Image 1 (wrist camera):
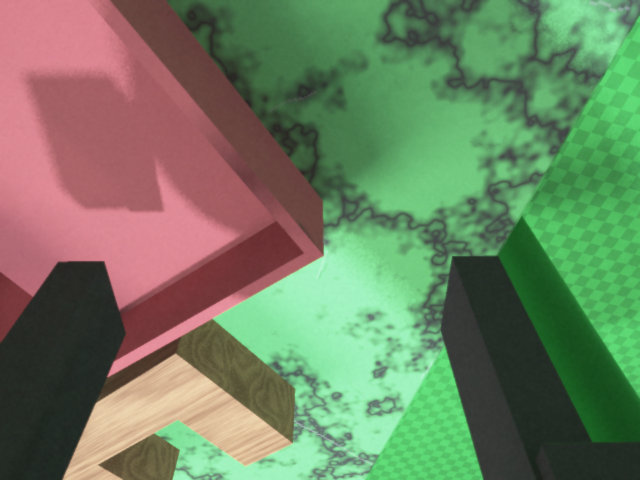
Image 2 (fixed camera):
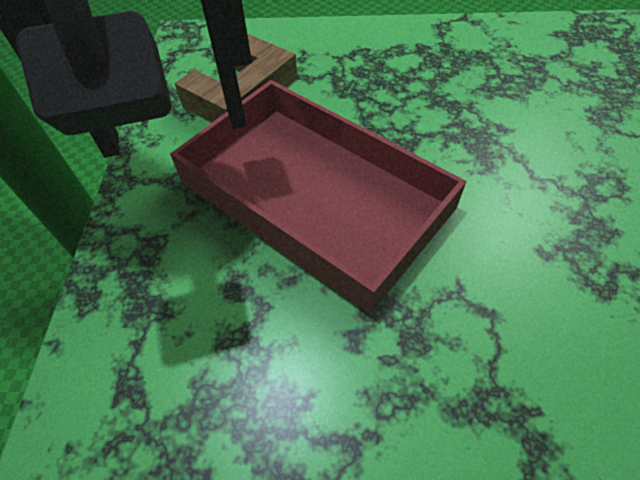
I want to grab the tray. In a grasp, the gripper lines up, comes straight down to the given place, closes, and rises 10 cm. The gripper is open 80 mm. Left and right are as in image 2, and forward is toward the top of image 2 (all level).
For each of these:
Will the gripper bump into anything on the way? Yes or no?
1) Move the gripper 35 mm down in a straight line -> No
